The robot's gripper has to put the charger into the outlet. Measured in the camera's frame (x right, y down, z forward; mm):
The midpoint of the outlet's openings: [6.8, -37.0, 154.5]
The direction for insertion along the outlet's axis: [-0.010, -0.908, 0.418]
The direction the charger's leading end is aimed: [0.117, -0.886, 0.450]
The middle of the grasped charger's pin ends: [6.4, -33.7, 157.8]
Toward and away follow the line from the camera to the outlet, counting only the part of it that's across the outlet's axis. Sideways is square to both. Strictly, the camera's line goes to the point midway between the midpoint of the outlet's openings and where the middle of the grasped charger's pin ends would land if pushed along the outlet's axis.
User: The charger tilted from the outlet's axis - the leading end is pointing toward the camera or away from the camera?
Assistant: Away
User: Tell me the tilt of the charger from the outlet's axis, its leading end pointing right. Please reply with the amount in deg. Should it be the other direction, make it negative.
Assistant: +7
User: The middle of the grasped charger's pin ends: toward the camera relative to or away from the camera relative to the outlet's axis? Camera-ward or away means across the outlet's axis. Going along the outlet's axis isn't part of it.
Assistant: Away
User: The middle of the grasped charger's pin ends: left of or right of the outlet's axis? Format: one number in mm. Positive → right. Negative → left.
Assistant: -0.6
